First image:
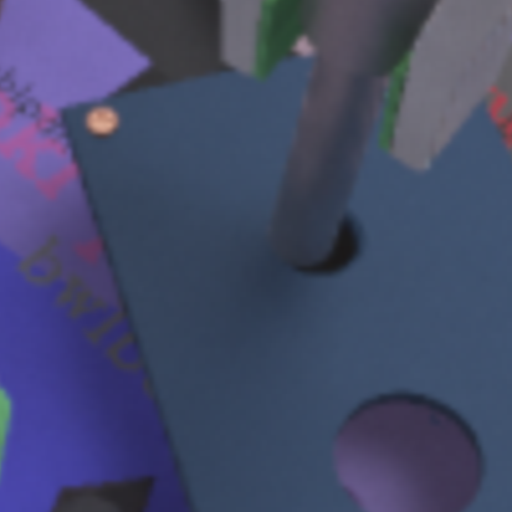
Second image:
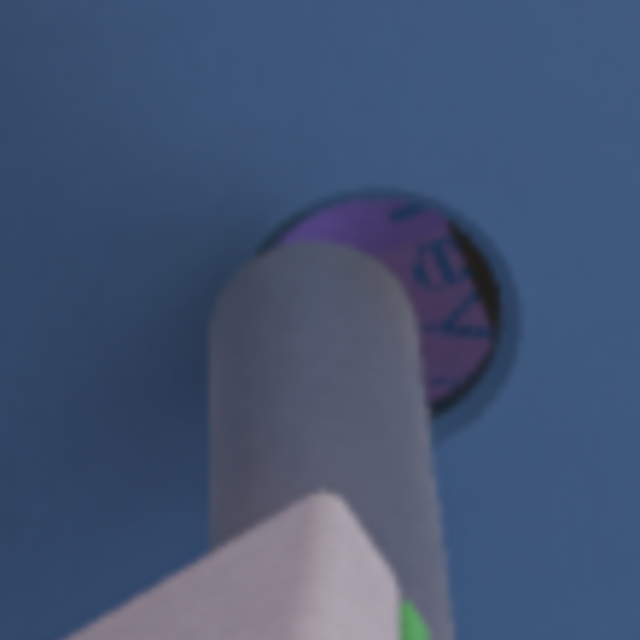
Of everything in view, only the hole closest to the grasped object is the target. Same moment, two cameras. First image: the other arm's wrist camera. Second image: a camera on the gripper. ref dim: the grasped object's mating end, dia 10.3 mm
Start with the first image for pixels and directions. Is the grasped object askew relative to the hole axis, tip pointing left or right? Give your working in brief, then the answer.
Tip at (300, 236)
50 mm back along its center line: (360, 43)
If it were straight, that would be at (339, 29)
The difference has a component of 23.5 px right
At about 7.72 px/mm, that's 23.5 / 7.72 = 3.0 mm
Its back end leans asin(3.0 / 50) = 3° that way, so its tip points left
Final answer: Left
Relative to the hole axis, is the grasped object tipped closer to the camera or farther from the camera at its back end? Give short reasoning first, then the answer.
If it were straight, the grasped object would be seen about 33° from end-on
It's seen about 32° from end-on
Its back end leans 33 - 32 = 1° closer to the camera, so its tip points farther from the camera
Final answer: Closer
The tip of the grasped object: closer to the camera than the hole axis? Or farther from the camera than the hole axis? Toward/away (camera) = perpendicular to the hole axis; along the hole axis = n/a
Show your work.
The first image: tip at (300, 236), hole at (318, 236)
The second image: tip at (312, 335), hole at (378, 323)
Let g be the gap along the axis, d the offset away from the first image's camera, and s the offset to the right in the first image
s ≈ -2.8 mm
In the first image it looks -0.5 mm out along the axis: 0.55 g + 0.83 d + 0.01 s = -0.5
In the second image it looks 0.5 mm out along the axis: 0.39 g - 0.75 d + 0.53 s = 0.5
Solving: g = 1.8 mm, d = -1.7 mm
Final answer: Closer
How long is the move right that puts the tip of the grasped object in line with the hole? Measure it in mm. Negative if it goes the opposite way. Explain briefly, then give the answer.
Tip at (300, 236), hole at (318, 236)
Gap along the axis ≈ 1.8 mm
Pushed straight in, it lands at (299, 242)
Its miss has a component of 18.1 px left
Scale that way ≈ 6.55 px/mm
Offset = 18.1 / 6.55 = 2.8 mm
Final answer: 2.8
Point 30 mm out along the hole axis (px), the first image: (342, 121)
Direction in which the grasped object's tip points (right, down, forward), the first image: [-0.07, 0.52, 0.85]
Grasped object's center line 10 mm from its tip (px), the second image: (318, 432)
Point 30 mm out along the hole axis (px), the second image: (385, 606)
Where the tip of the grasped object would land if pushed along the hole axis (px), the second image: (313, 321)
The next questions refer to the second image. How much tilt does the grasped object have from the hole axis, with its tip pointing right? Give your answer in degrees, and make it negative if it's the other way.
-2
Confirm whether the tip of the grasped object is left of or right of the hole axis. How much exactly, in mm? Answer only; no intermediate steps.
3.3 mm left
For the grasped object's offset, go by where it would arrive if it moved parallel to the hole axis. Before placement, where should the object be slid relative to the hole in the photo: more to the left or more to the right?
It should be slid more to the right.
